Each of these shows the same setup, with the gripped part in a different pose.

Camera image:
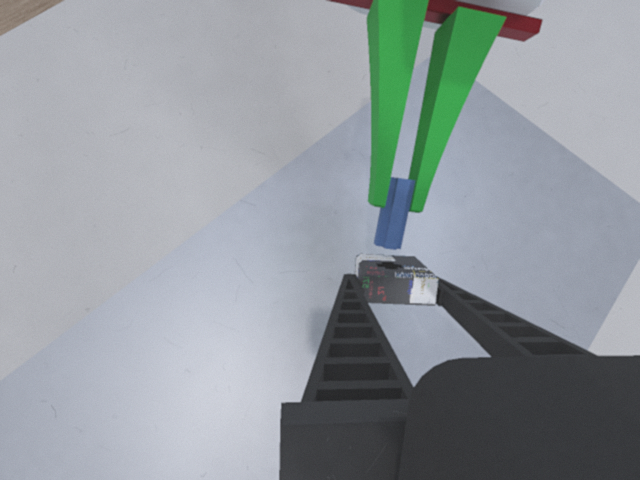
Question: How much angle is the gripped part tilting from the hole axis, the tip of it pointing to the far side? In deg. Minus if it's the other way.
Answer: -1
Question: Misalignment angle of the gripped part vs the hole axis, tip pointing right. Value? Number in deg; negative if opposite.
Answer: -6
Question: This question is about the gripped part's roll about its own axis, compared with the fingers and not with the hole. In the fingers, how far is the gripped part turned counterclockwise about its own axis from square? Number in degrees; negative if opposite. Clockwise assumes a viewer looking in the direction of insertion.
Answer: 0
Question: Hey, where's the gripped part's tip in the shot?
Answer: [387, 246]
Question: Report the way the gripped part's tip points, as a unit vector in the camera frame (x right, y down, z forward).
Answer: [-0.15, 0.96, 0.22]

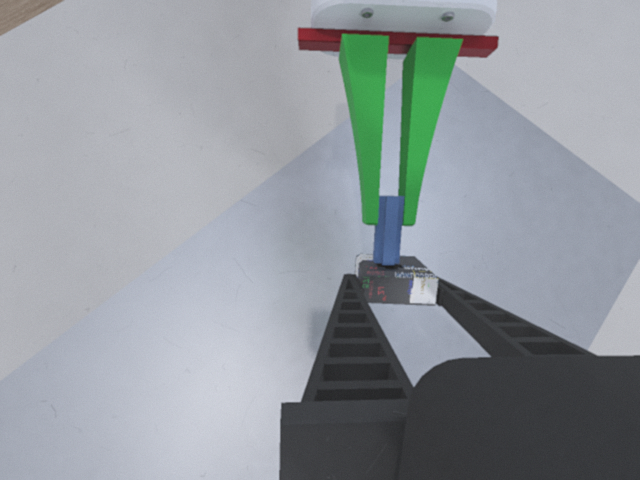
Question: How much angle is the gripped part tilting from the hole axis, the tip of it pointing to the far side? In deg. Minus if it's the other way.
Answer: -1
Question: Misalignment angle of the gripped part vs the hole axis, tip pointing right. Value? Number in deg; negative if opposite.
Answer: 2
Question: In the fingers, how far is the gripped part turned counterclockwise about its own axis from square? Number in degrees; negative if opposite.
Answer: 0
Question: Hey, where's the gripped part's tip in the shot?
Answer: [385, 261]
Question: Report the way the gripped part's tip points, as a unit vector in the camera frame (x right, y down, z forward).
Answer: [-0.03, 0.98, 0.20]

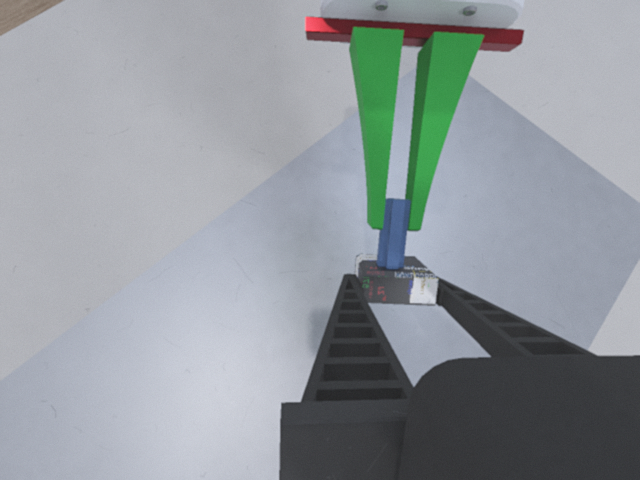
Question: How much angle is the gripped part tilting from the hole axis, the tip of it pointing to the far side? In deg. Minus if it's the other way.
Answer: 0
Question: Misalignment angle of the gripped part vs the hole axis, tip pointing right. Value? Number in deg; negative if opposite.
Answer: 0
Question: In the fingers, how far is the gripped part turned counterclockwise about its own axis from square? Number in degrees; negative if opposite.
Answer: 0
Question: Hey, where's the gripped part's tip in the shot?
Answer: [389, 265]
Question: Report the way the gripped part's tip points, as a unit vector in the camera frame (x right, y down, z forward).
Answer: [-0.05, 0.97, 0.22]

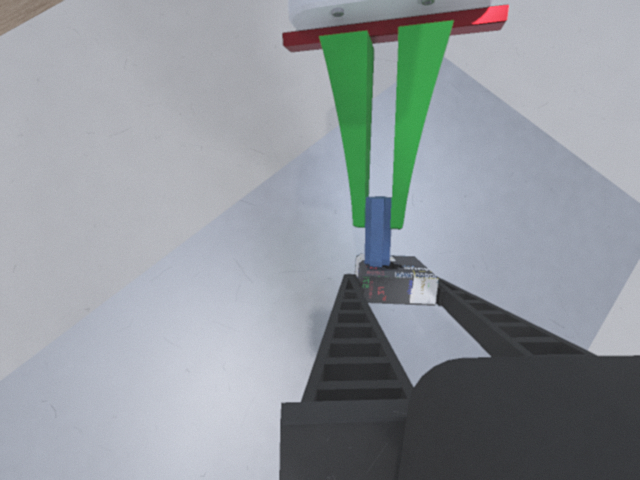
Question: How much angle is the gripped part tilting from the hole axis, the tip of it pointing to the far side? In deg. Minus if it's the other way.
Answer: 3
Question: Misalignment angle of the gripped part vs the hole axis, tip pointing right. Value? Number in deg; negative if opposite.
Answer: 3
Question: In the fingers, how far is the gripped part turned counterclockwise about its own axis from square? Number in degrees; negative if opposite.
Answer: 0
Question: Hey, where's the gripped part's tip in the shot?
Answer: [377, 262]
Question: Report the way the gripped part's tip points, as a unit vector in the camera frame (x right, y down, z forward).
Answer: [0.01, 0.97, 0.26]

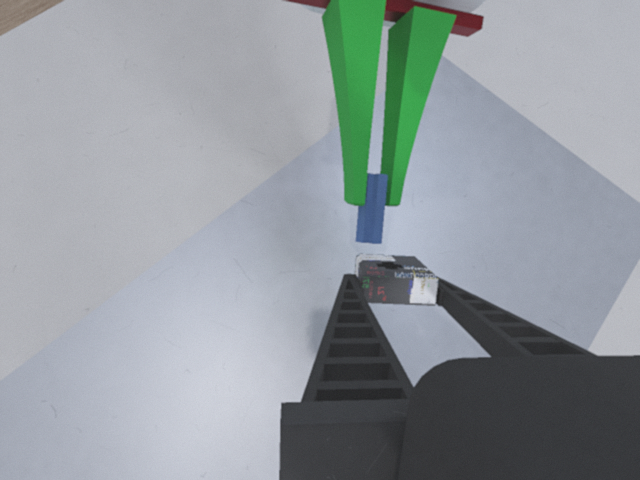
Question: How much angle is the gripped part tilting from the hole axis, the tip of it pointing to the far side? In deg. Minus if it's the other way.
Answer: -7
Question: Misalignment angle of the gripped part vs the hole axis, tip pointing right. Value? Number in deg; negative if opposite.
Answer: 0
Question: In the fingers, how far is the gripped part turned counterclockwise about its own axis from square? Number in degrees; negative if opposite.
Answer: 18
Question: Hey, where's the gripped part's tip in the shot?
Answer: [368, 242]
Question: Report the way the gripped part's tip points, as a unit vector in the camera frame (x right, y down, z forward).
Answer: [-0.07, 0.99, 0.10]

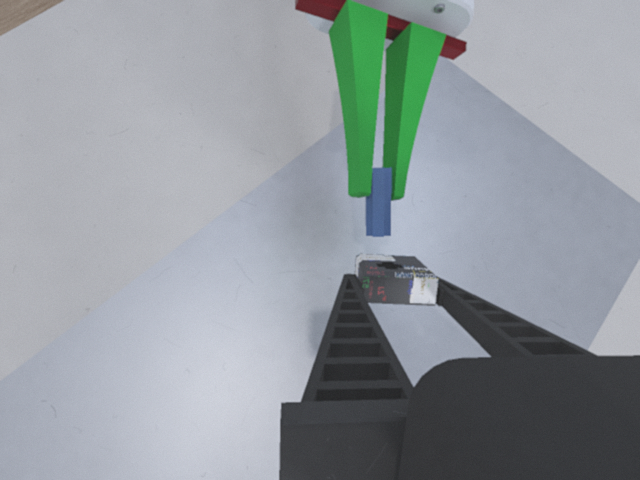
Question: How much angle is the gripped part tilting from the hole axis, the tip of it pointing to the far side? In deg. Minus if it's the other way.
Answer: -4
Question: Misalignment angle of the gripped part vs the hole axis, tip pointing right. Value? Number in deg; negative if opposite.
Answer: 5
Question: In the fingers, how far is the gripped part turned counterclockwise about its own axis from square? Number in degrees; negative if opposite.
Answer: -30
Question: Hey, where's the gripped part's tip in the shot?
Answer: [378, 235]
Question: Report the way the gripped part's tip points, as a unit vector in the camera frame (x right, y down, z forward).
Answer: [0.02, 0.99, 0.15]

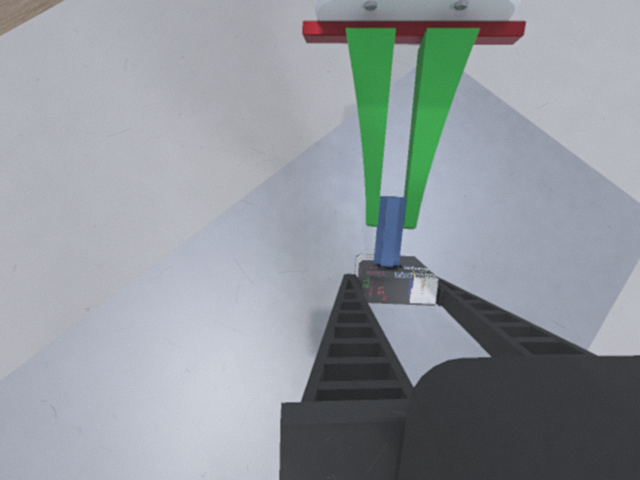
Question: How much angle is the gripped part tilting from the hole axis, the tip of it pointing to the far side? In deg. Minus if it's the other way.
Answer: 0
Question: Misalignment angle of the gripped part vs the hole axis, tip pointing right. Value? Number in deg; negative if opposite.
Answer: 0
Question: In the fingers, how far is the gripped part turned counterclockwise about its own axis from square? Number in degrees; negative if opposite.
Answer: 0
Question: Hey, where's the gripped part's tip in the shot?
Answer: [386, 262]
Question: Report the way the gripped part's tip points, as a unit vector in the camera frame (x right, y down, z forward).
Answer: [-0.05, 0.97, 0.23]

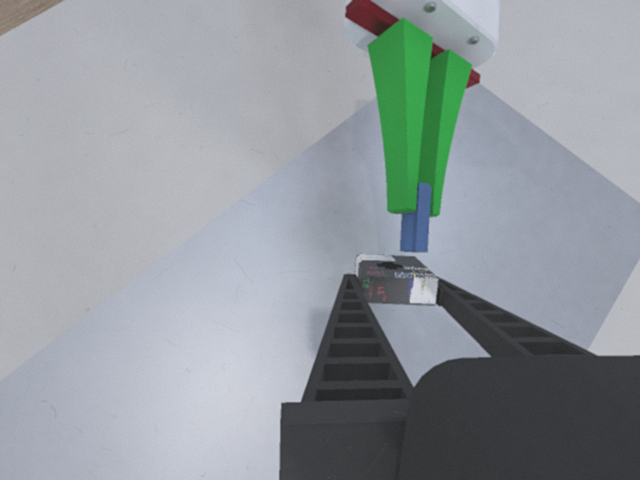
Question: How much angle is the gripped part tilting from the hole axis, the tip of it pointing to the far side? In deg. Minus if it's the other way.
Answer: -15
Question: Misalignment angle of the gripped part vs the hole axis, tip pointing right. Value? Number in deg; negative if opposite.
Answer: 3
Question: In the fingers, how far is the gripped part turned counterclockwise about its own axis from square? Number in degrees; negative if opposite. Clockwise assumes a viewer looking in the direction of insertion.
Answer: -17
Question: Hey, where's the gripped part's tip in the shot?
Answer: [413, 251]
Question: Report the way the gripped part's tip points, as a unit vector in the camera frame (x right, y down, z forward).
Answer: [-0.06, 1.00, -0.04]
